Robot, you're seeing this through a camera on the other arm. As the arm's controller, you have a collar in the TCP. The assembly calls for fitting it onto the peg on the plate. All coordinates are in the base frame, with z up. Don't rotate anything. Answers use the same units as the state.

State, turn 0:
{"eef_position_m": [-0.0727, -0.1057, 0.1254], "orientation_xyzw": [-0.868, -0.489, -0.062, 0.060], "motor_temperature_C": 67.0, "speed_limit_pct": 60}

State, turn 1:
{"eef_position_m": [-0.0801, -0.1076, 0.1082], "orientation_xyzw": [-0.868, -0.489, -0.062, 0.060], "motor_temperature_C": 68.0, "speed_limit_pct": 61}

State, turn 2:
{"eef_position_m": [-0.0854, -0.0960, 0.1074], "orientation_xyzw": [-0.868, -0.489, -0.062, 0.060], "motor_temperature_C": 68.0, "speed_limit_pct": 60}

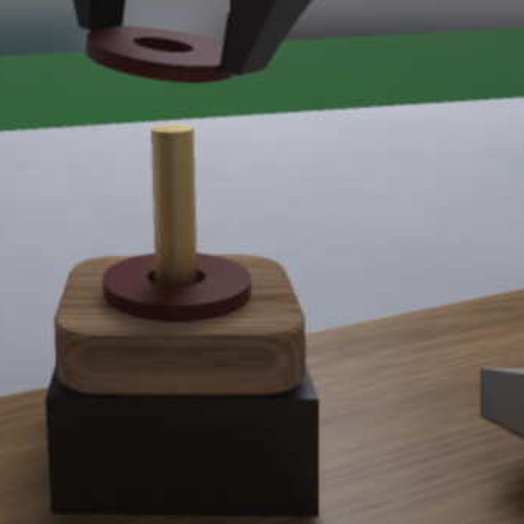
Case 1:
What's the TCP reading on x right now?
-0.0854 m
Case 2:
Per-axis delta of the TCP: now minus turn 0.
[-0.0127, 0.0097, -0.0180]
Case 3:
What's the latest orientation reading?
[-0.868, -0.489, -0.062, 0.060]
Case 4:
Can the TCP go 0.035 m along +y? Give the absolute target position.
[-0.0854, -0.0610, 0.1074]
